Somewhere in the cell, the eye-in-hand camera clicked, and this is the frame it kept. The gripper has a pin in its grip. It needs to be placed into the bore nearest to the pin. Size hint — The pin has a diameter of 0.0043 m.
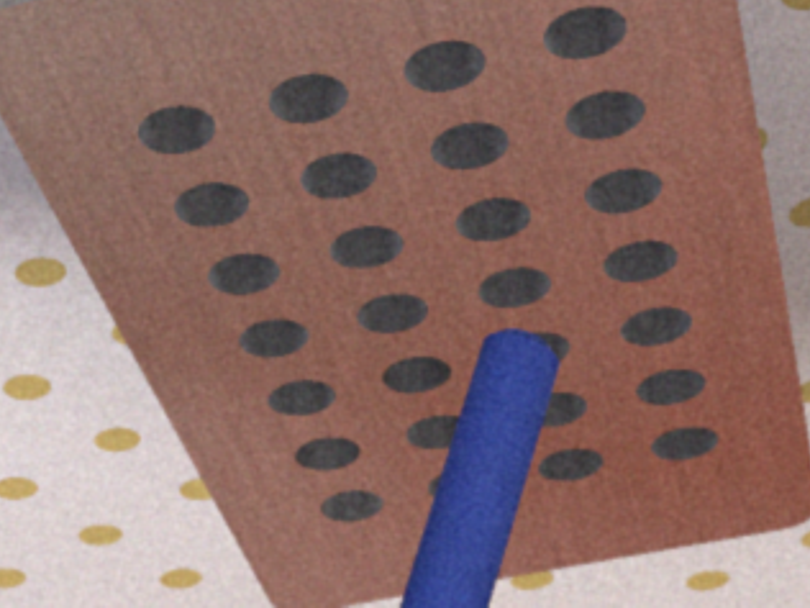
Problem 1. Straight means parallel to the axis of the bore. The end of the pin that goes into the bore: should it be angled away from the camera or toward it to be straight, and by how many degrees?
Away from the camera, 3°

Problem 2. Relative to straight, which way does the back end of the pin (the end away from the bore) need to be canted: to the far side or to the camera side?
Camera side

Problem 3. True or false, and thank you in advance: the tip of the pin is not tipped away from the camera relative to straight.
True

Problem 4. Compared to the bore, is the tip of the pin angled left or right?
Right.
